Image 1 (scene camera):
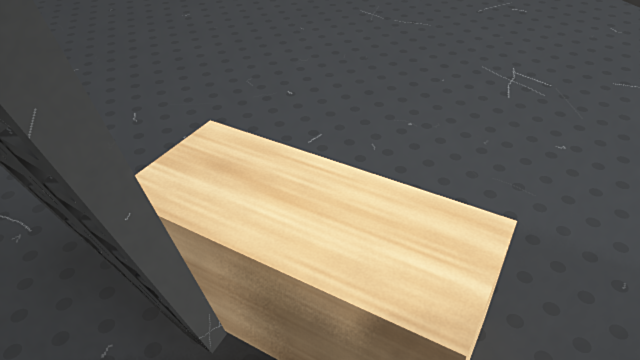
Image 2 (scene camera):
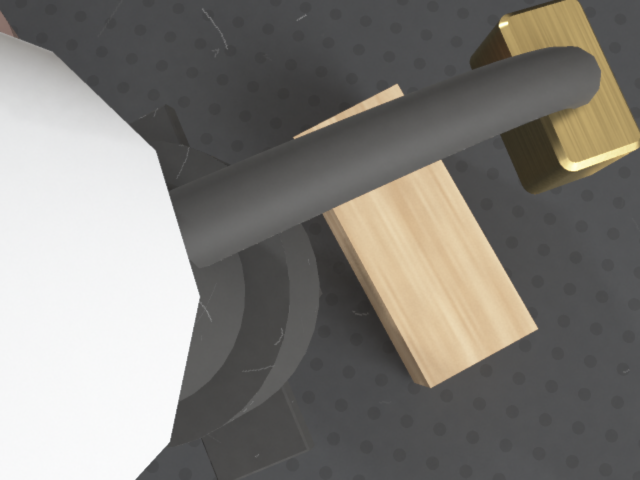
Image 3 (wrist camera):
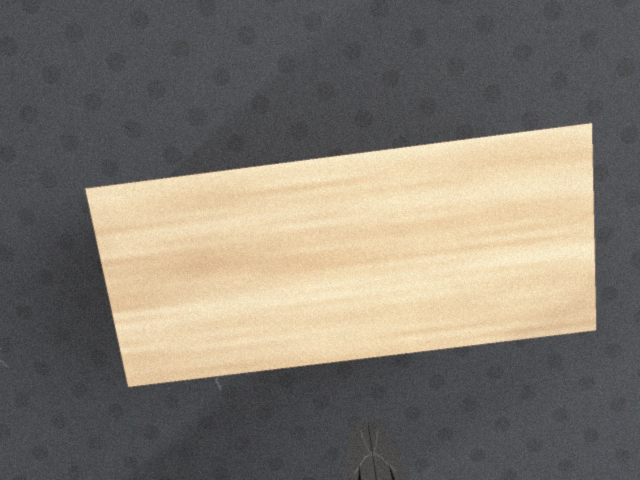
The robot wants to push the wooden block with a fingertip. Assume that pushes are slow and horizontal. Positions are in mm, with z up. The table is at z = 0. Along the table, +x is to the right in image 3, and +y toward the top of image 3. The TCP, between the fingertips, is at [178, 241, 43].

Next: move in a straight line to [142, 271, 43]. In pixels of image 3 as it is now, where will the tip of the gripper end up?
[225, 319]

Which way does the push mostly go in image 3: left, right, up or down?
left

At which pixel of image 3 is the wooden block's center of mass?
[342, 243]

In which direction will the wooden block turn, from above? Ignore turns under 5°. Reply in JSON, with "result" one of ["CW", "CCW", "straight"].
{"result": "CW"}

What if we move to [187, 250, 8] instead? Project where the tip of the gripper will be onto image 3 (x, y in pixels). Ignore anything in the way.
[381, 341]

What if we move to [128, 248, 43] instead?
[177, 402]

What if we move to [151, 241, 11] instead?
[276, 371]

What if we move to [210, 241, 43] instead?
[484, 427]
